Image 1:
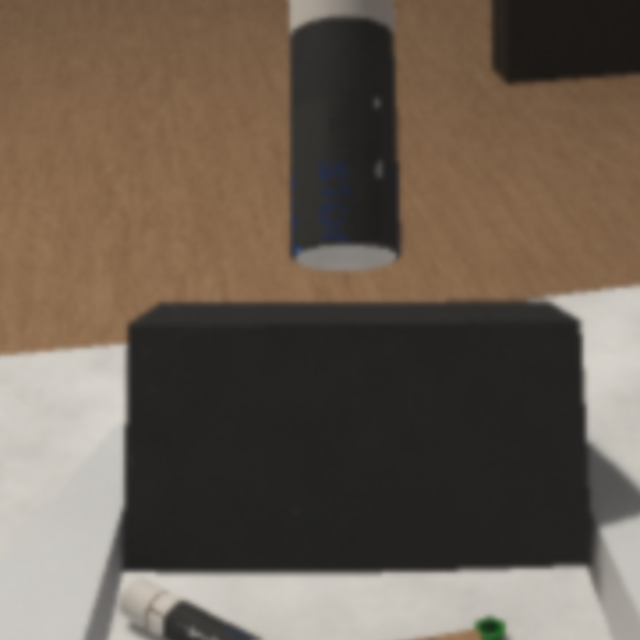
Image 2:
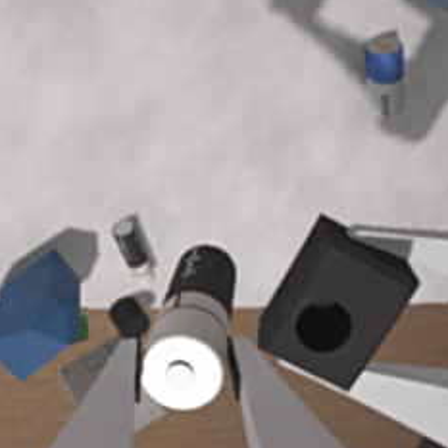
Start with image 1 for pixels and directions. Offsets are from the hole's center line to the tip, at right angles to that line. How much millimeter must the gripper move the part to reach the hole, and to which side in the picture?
4.1 mm to the left
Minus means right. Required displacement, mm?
4.1 mm
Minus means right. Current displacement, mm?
-4.1 mm
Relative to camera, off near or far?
Far
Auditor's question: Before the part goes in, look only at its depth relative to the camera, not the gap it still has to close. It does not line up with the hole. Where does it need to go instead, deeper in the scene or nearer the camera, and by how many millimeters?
Nearer the camera, 36.4 mm
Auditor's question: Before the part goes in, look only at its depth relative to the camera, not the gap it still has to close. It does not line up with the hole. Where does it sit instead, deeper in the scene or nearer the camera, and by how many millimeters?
Deeper in the scene, 36.4 mm
